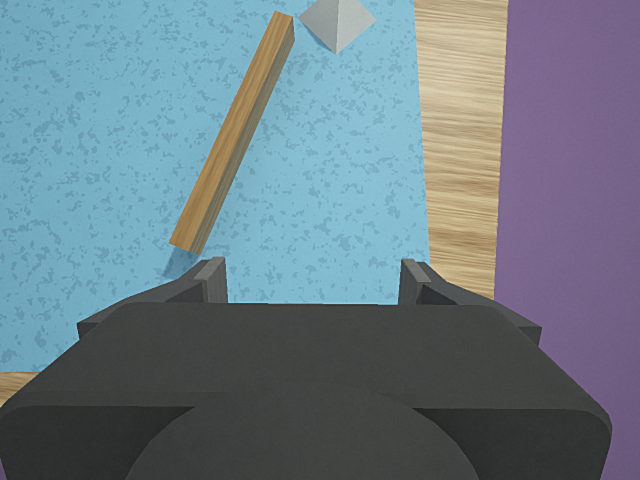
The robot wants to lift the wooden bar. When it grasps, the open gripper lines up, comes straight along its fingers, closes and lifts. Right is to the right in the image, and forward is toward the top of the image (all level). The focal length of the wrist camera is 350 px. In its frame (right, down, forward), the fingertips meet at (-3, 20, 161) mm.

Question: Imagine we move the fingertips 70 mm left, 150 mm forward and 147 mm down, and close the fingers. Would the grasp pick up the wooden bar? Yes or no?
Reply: Yes

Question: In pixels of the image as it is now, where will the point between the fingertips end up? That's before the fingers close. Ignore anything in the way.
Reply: (241, 128)

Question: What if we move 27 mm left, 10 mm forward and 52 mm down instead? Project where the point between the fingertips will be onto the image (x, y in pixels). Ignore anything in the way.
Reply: (269, 270)

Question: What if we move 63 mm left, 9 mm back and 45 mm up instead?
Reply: (118, 308)
